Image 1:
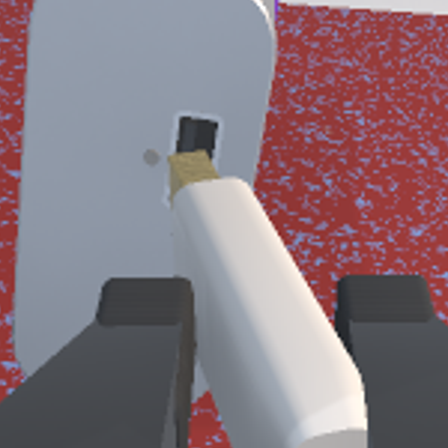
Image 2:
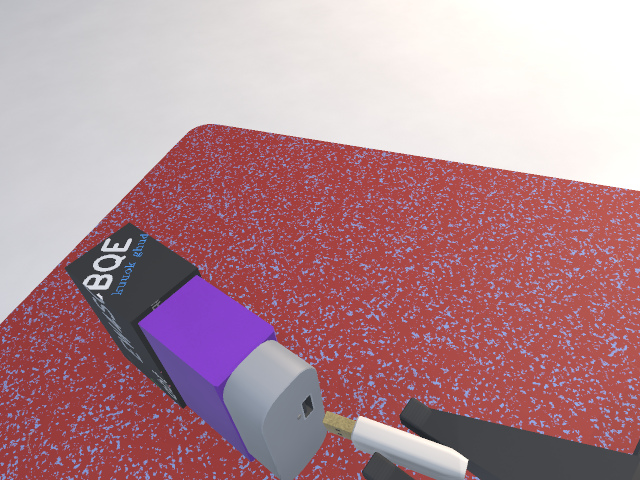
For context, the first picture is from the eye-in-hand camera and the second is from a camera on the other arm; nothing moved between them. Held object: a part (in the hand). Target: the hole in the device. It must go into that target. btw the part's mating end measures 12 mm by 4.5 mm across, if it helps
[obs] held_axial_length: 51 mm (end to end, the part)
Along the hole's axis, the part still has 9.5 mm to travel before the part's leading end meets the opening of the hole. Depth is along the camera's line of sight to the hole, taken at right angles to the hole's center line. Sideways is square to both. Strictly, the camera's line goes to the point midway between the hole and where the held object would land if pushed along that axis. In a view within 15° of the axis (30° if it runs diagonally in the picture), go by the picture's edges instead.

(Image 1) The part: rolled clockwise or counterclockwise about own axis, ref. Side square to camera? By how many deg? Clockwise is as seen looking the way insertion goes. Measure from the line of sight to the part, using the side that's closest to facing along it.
20° clockwise

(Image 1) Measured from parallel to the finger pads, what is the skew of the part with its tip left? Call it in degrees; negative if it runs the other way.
16

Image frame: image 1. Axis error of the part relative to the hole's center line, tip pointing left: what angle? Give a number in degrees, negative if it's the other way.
16

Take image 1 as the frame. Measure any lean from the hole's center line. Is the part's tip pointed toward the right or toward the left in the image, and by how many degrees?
Toward the left, 16°

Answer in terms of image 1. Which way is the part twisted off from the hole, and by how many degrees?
Counterclockwise, 10°

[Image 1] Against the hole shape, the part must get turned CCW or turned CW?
CW

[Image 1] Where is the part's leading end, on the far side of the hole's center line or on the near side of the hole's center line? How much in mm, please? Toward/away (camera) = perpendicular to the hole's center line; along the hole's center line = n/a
0.0 mm

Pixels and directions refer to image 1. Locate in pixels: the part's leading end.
(188, 197)

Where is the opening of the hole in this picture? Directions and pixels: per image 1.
(193, 162)

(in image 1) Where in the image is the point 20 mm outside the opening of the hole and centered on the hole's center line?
(183, 241)

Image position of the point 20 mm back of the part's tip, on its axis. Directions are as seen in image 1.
(231, 287)

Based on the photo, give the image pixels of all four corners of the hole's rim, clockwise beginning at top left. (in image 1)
(180, 115), (218, 121), (204, 208), (168, 202)

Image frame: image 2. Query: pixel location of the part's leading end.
(327, 421)

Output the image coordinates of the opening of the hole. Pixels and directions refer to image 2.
(307, 406)

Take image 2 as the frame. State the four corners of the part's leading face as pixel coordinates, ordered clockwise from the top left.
(326, 410), (332, 420), (327, 431), (321, 422)

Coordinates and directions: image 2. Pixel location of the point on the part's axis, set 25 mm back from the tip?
(391, 444)

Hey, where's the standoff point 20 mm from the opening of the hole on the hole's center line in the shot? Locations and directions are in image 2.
(349, 437)

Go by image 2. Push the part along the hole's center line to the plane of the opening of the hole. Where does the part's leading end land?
(307, 406)

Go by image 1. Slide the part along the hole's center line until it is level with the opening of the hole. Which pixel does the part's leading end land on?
(193, 162)
